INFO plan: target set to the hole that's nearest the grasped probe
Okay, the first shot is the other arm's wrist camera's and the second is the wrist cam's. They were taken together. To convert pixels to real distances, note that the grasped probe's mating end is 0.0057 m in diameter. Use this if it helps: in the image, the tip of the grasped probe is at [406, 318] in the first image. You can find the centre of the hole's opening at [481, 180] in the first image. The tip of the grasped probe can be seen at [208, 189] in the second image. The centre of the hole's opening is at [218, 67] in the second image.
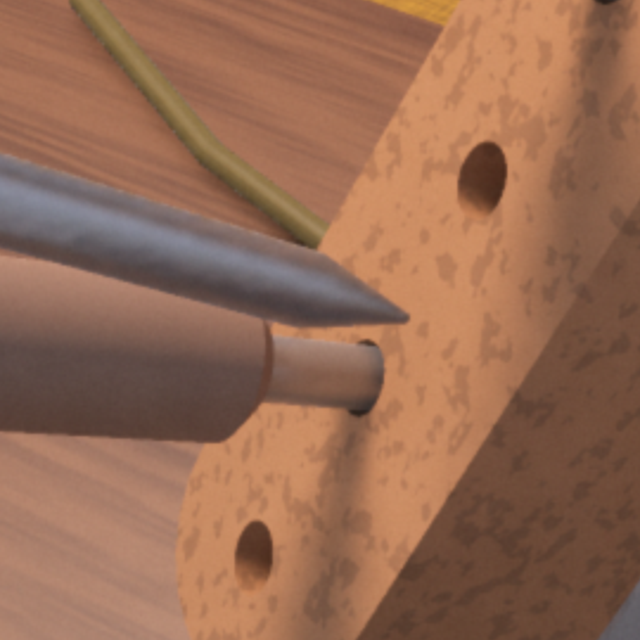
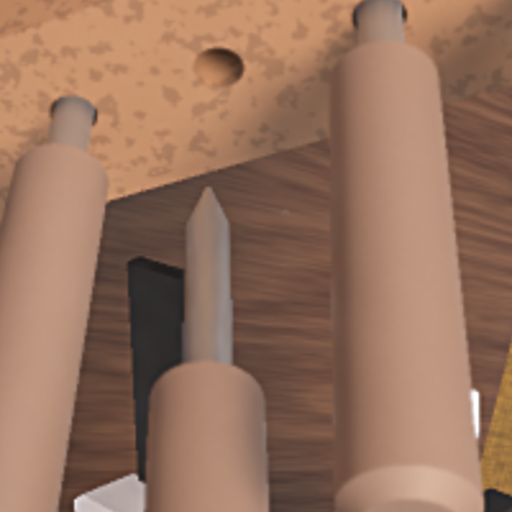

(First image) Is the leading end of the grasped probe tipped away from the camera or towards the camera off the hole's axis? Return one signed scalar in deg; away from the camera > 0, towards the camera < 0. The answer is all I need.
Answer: -1
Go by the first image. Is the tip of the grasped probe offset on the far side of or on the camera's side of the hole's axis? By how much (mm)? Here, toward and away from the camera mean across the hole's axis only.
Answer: 6.8 mm to the camera's side
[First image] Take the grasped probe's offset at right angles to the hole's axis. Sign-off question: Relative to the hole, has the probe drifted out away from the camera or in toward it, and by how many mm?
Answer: In toward the camera, 6.8 mm
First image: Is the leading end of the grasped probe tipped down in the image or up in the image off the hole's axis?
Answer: down
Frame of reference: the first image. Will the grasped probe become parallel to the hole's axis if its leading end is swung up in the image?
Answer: yes
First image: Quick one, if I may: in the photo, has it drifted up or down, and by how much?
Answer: Down, 11.9 mm
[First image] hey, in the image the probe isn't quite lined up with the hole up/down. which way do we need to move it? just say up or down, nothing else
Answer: up
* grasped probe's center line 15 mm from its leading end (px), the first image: [230, 267]
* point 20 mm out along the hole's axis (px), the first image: [267, 134]
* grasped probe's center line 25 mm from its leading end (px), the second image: [207, 314]
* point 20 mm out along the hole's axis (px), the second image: [210, 170]
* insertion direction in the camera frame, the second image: [0.12, -0.70, 0.71]
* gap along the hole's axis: 9.2 mm
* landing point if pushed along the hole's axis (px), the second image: [211, 143]
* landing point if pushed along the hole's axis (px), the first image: [503, 331]
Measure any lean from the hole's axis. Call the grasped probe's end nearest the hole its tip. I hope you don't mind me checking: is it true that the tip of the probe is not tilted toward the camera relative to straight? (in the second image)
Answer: Yes
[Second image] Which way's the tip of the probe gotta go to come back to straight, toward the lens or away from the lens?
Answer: Toward
